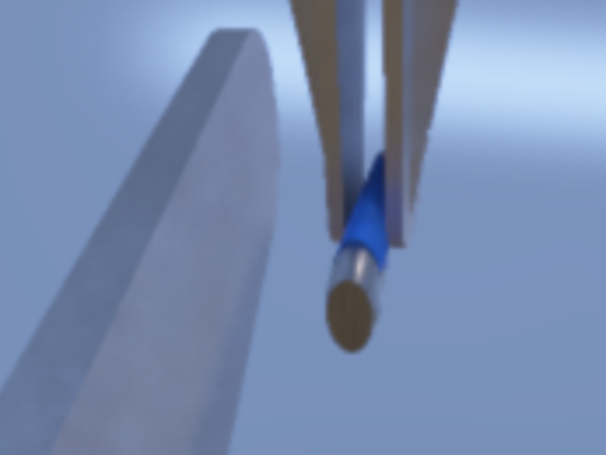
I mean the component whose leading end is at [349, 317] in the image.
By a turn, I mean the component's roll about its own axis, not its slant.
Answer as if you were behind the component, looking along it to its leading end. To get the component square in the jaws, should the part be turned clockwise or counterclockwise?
clockwise
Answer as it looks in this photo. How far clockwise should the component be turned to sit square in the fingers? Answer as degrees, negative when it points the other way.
-5
